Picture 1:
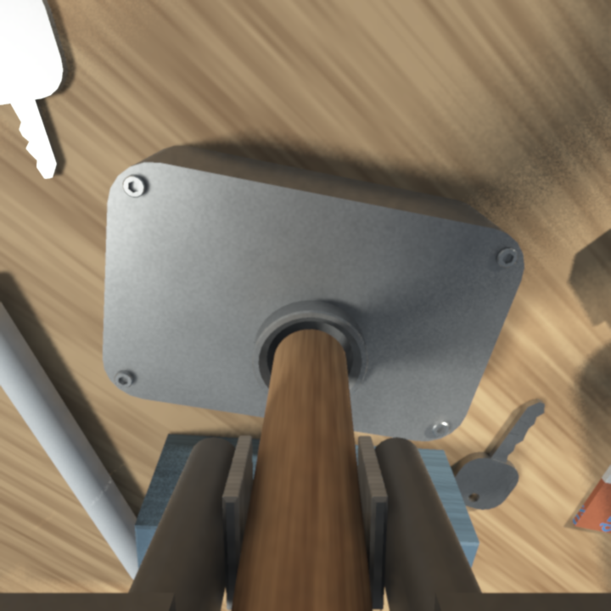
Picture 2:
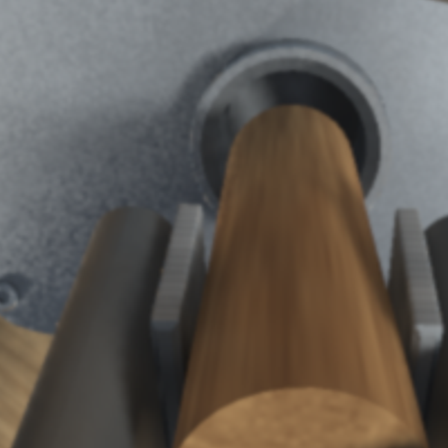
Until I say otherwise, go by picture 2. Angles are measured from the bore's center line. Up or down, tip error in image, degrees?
Up 2°

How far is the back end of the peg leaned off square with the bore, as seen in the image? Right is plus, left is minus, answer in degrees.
2°

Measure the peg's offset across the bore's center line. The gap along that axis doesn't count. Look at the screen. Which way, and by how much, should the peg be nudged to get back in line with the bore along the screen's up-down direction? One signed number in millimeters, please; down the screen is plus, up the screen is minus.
-1.6 mm
